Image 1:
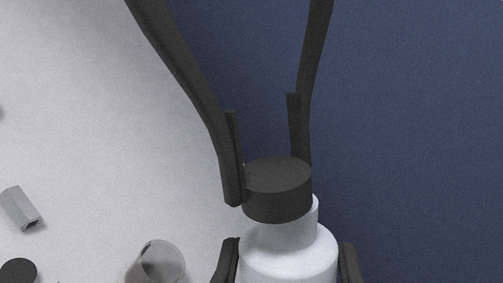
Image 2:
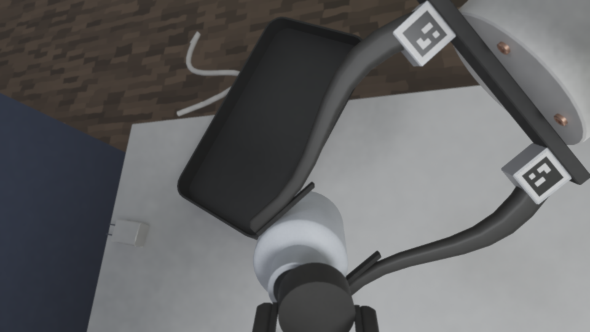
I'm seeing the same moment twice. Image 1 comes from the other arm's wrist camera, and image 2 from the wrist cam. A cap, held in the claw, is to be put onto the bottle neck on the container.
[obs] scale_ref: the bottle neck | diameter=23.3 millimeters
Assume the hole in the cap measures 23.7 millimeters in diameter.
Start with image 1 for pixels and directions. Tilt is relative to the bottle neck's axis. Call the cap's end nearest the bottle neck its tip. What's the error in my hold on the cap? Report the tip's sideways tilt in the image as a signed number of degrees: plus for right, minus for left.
5°
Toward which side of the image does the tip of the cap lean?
Right
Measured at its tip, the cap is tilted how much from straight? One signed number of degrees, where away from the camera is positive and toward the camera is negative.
+2°
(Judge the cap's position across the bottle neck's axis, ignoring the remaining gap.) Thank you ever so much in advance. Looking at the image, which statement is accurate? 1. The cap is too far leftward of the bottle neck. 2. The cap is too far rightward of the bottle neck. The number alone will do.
1
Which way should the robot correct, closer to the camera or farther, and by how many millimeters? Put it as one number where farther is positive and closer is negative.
+4 mm
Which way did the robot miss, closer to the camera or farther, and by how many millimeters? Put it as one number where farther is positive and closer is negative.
-4 mm
